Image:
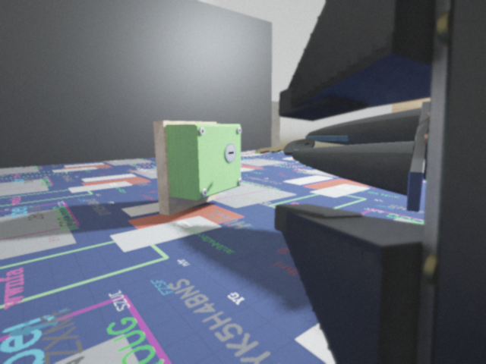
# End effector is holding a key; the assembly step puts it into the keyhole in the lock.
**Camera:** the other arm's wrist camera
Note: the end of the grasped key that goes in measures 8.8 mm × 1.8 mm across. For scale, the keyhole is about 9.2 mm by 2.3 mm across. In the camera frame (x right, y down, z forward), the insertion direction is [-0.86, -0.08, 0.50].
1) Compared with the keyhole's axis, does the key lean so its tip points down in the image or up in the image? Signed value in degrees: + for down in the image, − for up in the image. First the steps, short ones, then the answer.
Tip at (255, 152)
50 mm back along its center line: (313, 144)
If it were straight, that would be at (313, 154)
The difference has a component of 9.6 px up in the image
At about 1.33 px/mm, that's 9.6 / 1.33 = 7.2 mm
Its tail end leans asin(7.2 / 50) = 8° that way, so its tip points down in the image
Answer: 8

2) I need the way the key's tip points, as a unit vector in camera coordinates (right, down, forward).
[-0.85, 0.06, 0.53]

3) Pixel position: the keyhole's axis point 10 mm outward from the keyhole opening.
(240, 153)

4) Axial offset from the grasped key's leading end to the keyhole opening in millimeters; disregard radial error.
24.1 mm

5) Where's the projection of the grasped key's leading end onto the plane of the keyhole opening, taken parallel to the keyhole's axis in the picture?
(231, 151)
